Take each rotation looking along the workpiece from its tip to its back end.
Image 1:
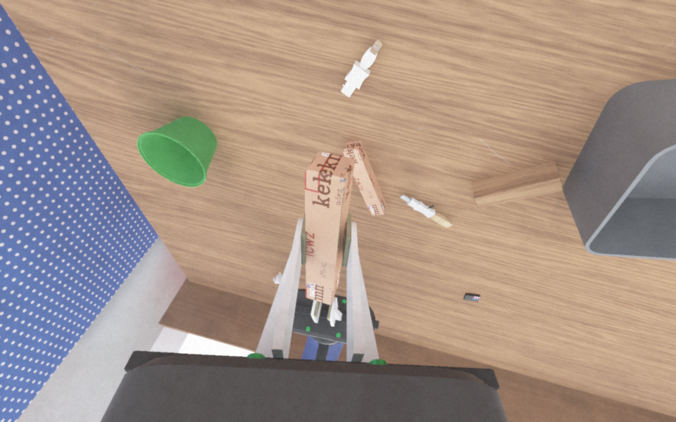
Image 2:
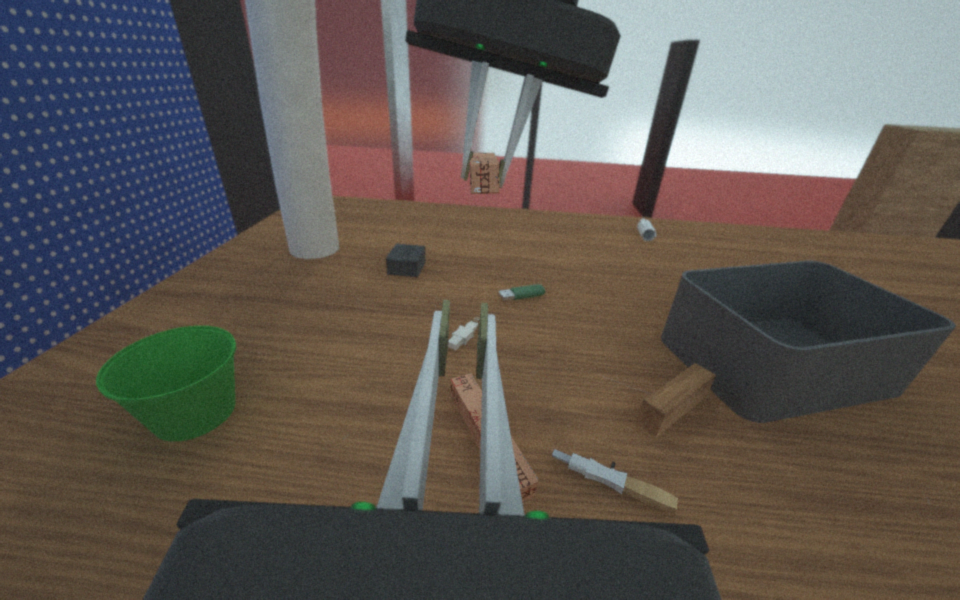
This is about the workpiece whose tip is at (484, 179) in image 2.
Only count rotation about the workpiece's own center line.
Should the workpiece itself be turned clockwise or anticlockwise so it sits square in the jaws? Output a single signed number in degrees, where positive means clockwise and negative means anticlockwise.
15
